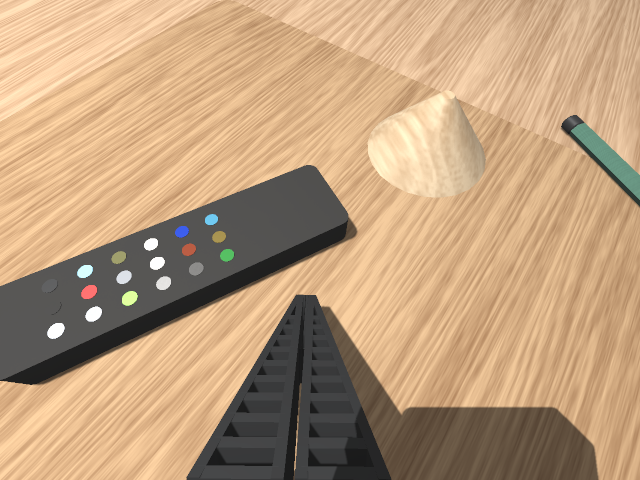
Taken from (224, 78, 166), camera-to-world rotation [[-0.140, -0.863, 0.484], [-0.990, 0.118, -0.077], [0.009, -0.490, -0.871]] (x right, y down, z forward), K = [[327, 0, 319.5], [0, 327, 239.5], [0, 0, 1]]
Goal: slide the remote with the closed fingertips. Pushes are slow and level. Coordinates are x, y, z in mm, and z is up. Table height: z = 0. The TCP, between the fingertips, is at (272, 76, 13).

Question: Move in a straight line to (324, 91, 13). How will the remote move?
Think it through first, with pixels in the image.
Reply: The push goes from (306, 309) to (268, 222).
In the image, it goes mostly up.
The center of mass is at (187, 261).
The push's line passes right of the center of mass.
Pushing up, right of the center of mass, turns it counterclockwise.
Answer: It slides, and turns counterclockwise by about 15° (seen from above).

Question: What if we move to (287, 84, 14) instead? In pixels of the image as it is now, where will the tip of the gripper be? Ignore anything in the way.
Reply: (287, 281)

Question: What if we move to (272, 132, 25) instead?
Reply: (177, 318)
